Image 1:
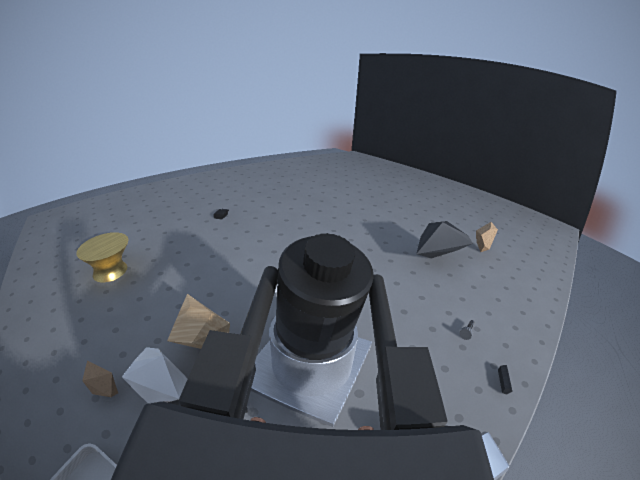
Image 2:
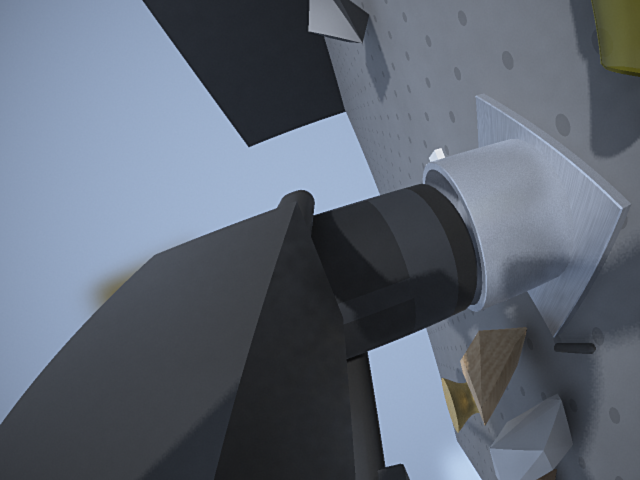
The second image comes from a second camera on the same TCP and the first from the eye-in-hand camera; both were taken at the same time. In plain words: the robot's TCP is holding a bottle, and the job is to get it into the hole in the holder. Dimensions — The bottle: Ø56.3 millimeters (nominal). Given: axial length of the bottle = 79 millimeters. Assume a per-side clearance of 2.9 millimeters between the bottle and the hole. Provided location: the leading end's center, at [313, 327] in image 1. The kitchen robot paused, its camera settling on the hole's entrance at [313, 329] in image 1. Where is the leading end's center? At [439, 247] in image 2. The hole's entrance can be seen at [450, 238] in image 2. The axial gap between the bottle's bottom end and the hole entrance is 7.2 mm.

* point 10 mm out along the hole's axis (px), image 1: [314, 320]
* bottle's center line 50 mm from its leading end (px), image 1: [323, 283]
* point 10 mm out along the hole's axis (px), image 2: [430, 245]
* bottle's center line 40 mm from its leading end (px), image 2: [351, 279]
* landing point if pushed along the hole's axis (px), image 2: [455, 242]
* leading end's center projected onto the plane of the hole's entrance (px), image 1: [313, 334]
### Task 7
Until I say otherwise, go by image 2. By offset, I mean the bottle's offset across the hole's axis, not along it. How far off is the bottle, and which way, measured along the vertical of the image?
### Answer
2.5 mm toward the bottom
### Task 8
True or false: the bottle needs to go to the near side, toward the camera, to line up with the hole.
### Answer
False
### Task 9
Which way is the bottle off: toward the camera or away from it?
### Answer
Toward the camera, 4.5 mm.
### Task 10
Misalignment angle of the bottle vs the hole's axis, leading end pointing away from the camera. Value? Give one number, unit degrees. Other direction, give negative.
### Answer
14
